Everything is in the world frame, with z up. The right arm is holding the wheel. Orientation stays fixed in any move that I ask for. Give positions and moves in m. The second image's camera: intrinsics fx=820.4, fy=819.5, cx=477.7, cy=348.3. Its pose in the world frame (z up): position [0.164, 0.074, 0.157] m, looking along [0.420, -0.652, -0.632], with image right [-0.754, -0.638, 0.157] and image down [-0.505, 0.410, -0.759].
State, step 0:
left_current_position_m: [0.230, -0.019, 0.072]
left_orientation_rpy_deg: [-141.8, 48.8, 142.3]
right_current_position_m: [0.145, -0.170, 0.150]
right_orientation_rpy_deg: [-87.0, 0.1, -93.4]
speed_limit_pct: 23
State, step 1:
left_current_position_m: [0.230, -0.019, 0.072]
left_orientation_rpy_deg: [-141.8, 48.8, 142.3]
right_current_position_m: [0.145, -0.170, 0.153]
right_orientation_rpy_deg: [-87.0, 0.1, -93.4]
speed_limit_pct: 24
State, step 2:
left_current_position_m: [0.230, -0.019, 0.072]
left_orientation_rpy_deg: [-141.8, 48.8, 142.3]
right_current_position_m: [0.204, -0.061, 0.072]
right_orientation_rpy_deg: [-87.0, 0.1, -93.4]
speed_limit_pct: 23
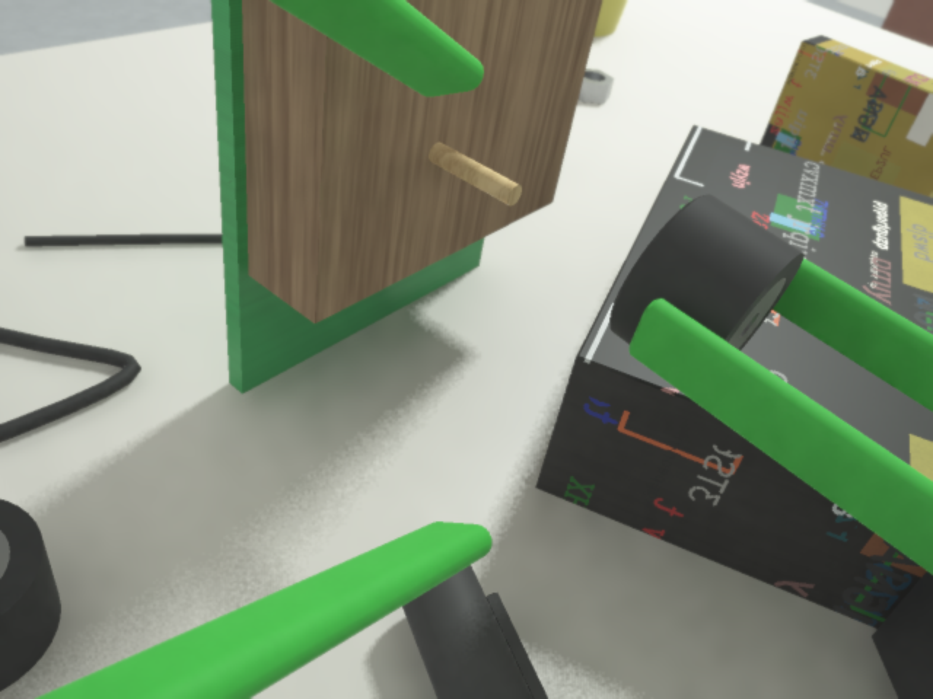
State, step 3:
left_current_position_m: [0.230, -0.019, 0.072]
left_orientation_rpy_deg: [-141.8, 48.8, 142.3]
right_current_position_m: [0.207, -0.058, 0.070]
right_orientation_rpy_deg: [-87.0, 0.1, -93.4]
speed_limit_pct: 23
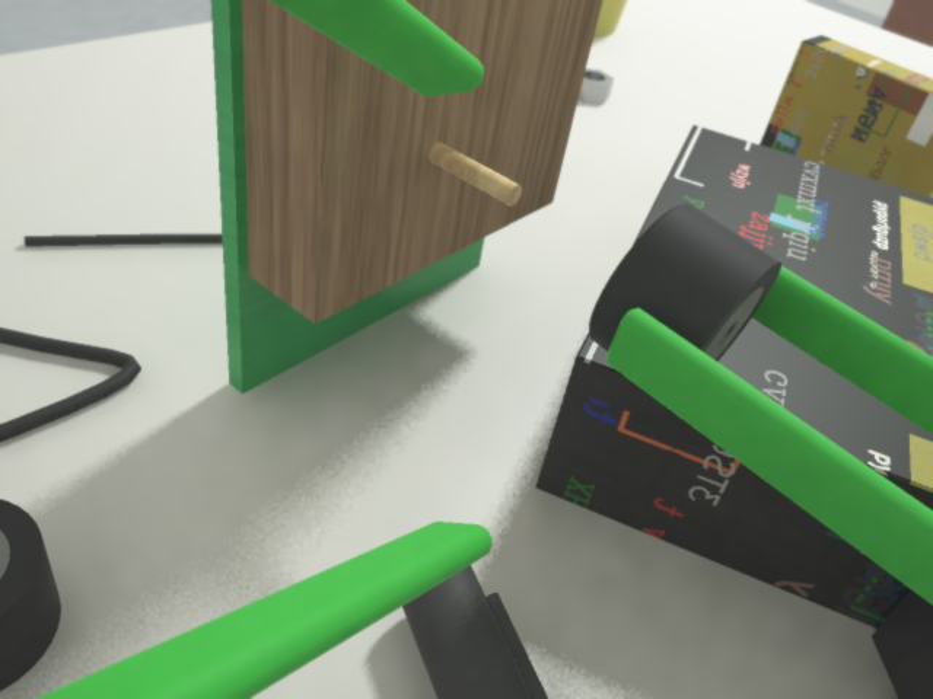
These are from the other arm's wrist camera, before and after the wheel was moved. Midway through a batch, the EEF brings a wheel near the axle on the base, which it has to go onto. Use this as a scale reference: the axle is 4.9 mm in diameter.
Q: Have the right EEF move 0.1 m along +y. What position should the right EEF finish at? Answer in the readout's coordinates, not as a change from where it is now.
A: [0.207, 0.042, 0.070]

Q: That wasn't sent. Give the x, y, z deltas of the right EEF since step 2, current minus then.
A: [0.003, 0.003, -0.002]
